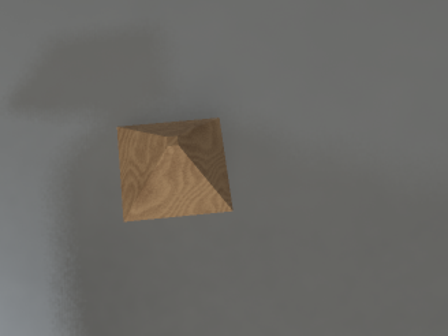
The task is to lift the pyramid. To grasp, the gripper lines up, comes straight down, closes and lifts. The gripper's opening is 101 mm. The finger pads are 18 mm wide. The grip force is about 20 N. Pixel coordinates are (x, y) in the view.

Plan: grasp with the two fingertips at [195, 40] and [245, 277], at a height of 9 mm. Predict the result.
It slips out of the fingers as they lift.
